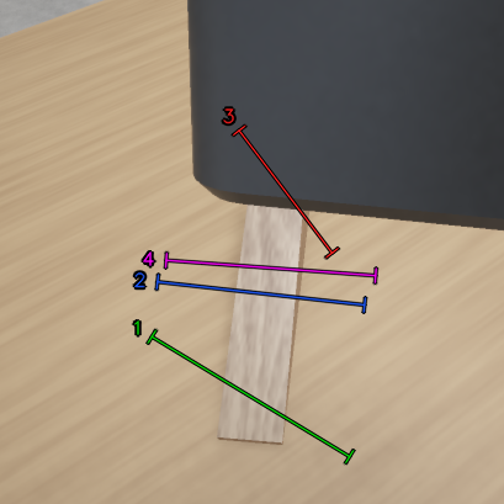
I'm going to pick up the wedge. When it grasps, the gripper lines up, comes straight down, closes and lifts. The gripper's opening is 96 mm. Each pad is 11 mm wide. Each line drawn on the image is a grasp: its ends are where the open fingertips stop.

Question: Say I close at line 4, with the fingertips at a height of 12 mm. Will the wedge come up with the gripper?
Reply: Yes.
